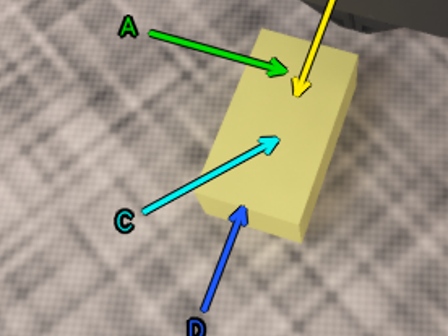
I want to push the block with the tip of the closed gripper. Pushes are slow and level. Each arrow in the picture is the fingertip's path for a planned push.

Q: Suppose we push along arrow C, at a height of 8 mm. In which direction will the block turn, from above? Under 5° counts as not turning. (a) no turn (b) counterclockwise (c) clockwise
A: b
